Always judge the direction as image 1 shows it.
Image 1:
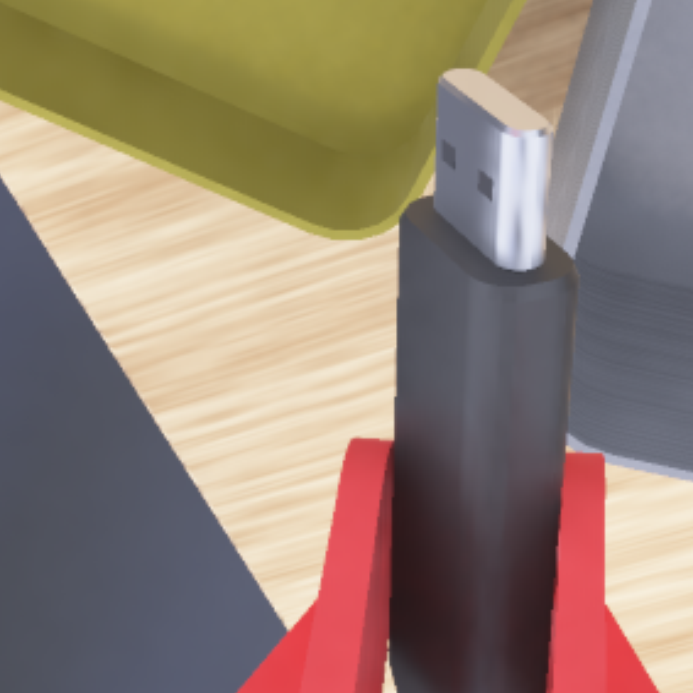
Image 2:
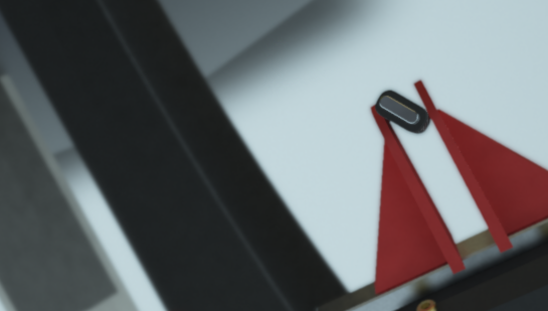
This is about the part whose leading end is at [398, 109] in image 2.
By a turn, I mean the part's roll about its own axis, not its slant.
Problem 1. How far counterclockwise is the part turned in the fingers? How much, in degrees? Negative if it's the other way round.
31.5
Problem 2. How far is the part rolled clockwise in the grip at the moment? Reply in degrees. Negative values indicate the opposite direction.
-31.5
